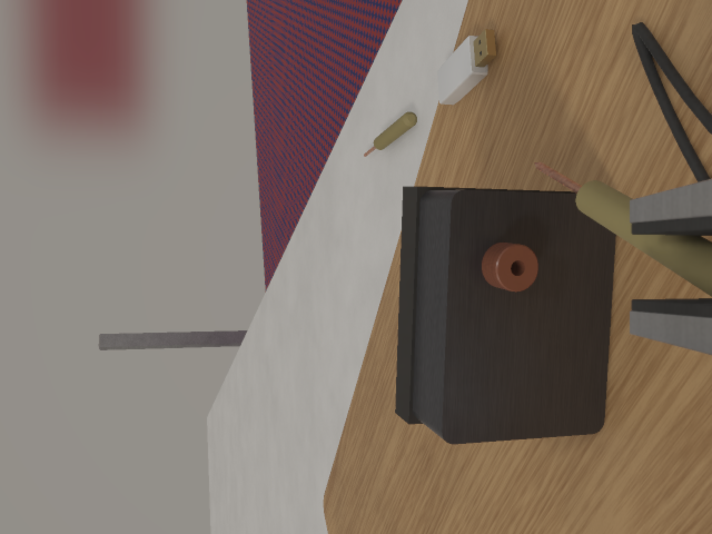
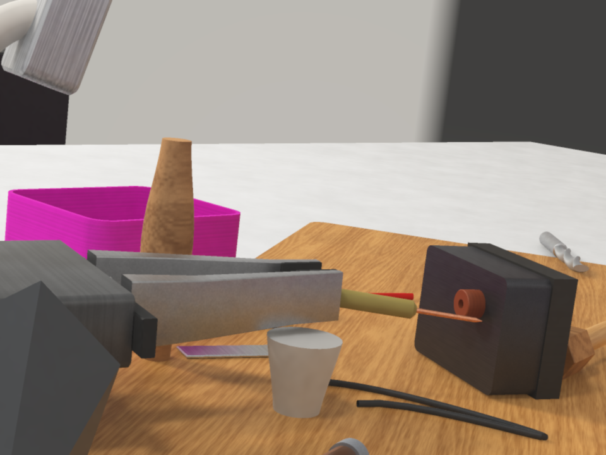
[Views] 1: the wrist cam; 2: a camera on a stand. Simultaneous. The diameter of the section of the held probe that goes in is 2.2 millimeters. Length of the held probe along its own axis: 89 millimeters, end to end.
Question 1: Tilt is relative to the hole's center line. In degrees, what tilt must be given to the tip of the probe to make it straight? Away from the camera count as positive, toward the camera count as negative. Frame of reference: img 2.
+15°
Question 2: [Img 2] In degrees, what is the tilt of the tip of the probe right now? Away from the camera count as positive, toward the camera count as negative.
-15°
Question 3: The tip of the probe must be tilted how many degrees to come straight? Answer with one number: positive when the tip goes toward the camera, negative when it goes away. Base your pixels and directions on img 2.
-15°
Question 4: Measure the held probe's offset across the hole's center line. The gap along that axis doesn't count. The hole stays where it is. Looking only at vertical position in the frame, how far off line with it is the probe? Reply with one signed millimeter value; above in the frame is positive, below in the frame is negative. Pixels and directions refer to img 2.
-8 mm
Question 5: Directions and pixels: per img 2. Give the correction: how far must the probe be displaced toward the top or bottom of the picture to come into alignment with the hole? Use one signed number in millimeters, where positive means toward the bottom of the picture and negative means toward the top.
-8 mm
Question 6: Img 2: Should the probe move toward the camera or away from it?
away
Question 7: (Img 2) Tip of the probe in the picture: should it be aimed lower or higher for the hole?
higher
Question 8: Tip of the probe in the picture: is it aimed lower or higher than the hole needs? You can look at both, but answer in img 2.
lower
